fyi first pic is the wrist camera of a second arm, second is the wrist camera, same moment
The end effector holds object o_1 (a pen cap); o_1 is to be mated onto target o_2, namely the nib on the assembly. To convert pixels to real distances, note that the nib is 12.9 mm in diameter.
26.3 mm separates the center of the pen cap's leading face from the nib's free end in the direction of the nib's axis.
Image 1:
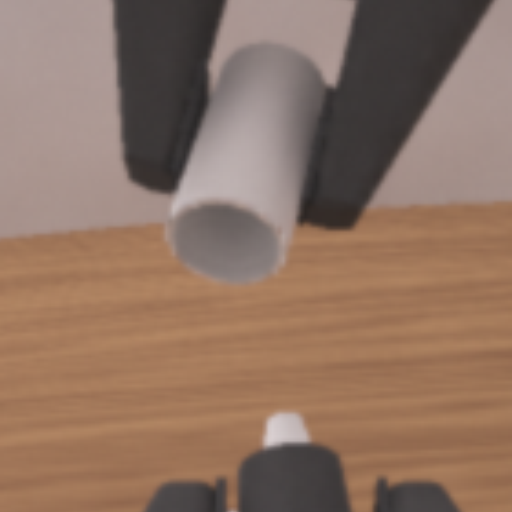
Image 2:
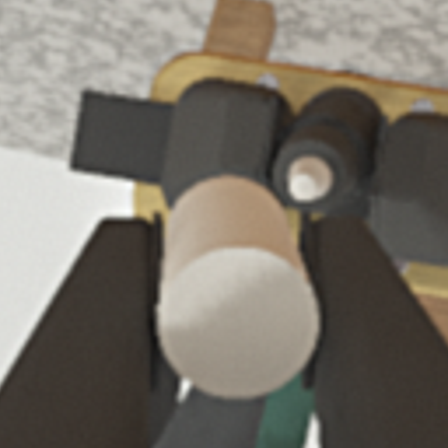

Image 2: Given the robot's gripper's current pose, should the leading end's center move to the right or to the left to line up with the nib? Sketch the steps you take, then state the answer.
Leading end at (227, 237), nib at (303, 187)
Gap along the axis ≈ 26.3 mm
Pushed straight on, it lands at (270, 185)
Its miss has a component of 33.1 px to the left
Scale that way ≈ 6.64 px/mm
Offset = 33.1 / 6.64 = 5.0 mm
So: Right

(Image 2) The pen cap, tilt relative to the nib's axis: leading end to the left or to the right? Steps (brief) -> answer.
Leading end at (227, 237)
30 mm back along its center line: (237, 314)
If it were straight, that would be at (156, 323)
The difference has a component of 78.2 px to the right
At about 9.58 px/mm, that's 78.2 / 9.58 = 8.2 mm
Its back end leans asin(8.2 / 30) = 16° that way, so its leading end points to the left
So: Left

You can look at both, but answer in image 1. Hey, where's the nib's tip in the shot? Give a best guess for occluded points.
(284, 421)

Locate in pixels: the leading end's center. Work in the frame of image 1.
(225, 243)

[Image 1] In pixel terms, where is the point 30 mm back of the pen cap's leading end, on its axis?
(268, 99)

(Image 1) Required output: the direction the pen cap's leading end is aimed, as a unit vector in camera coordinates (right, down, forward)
[-0.19, 0.84, -0.51]

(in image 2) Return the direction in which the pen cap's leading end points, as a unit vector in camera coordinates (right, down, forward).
[-0.01, -0.24, 0.97]

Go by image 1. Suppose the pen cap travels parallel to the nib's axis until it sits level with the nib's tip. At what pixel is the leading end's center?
(241, 422)

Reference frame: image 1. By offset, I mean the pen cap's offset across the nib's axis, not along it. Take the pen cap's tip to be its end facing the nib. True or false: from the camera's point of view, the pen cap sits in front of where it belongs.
True

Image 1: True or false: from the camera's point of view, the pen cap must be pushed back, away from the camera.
True
